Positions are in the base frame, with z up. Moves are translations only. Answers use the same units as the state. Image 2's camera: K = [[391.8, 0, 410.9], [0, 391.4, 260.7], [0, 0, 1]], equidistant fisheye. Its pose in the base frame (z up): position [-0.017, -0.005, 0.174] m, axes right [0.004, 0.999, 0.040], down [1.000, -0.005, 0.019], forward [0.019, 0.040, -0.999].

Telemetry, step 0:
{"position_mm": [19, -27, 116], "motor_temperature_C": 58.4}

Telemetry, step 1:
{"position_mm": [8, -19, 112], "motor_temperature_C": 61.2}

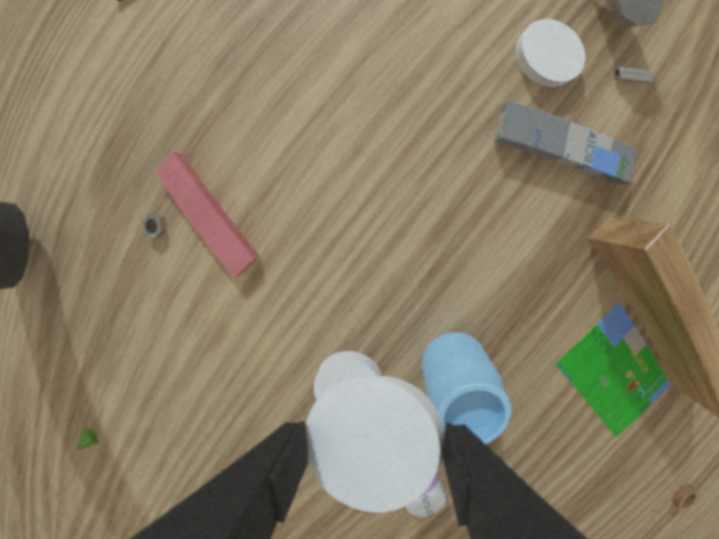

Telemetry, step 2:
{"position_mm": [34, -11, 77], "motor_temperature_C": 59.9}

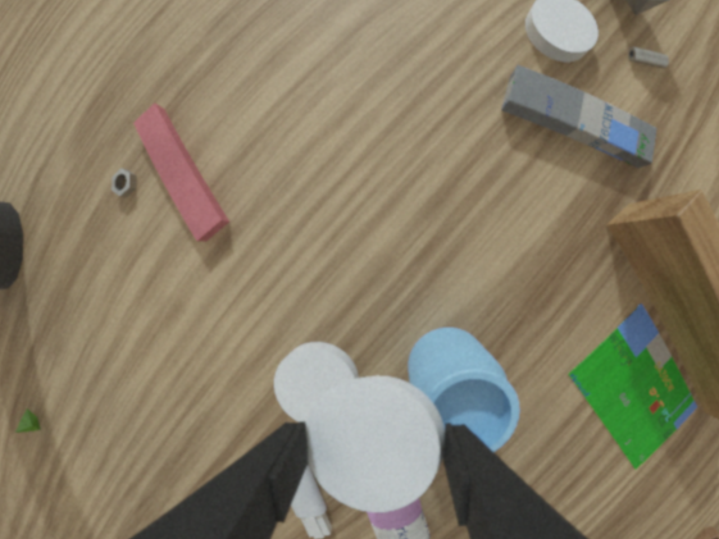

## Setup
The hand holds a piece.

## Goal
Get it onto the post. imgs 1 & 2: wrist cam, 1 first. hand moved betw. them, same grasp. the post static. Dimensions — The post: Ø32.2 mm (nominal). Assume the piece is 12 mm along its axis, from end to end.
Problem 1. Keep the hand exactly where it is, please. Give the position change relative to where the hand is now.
[0, 0, 0]
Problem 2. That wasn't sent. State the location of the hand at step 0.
[19, -27, 116]
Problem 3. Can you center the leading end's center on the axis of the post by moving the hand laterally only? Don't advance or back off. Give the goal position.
[33, 17, 77]
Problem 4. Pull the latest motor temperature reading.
59.9 C
